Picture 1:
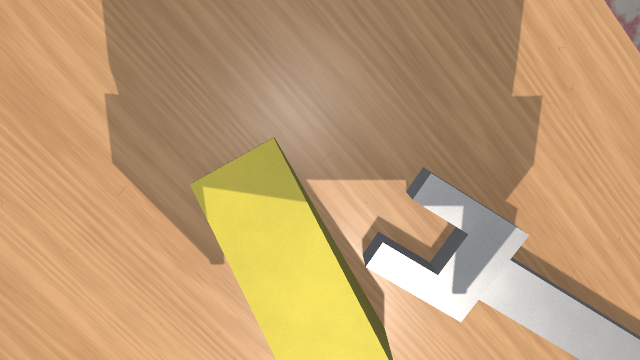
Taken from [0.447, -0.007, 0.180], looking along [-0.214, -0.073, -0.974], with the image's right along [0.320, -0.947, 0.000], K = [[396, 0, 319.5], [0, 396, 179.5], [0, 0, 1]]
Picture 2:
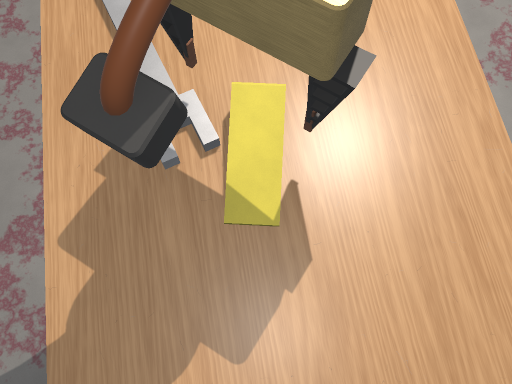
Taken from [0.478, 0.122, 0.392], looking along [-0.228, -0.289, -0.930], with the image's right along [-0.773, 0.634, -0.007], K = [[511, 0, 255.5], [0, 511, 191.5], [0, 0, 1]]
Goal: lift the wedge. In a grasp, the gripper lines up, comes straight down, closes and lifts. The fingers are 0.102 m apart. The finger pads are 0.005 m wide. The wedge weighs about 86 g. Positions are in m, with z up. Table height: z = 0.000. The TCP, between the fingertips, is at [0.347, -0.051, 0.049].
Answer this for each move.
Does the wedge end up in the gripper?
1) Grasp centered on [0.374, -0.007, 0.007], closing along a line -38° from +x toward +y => Yes
